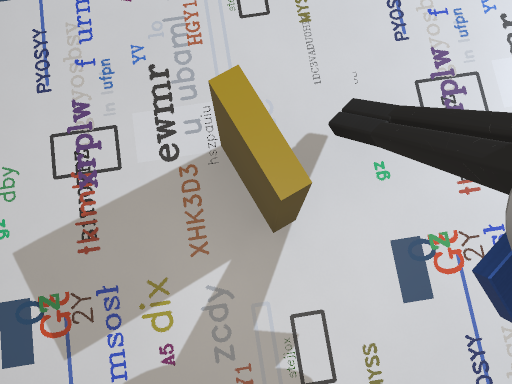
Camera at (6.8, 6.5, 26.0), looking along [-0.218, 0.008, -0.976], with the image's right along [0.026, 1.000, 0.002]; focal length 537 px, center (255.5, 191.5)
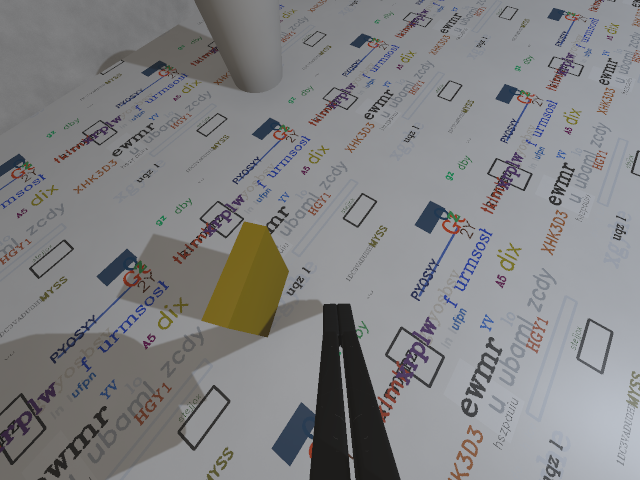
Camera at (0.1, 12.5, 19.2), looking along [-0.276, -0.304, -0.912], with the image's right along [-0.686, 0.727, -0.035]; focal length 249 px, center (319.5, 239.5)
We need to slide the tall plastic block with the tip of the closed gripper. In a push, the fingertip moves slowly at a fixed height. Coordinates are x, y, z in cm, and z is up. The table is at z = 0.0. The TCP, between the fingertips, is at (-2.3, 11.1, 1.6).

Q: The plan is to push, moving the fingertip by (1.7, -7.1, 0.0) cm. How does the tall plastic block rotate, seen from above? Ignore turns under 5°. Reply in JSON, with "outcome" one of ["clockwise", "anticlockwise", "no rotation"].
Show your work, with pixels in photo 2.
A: The push goes from (336, 309) to (251, 259).
In photo 2, it goes mostly left.
The center of mass is at (257, 288). Projected to the push's height, it's at (266, 296).
The push's line passes above the center of mass.
Pushing left, above the center of mass, turns it counterclockwise.
Answer: {"outcome": "anticlockwise"}

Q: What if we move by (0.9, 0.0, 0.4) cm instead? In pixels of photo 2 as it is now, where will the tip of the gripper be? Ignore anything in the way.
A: (328, 317)

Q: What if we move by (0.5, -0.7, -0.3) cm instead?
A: (324, 307)

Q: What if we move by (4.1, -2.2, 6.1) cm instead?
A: (241, 322)

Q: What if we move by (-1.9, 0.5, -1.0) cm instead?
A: (359, 296)

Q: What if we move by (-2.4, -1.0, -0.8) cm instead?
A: (347, 277)
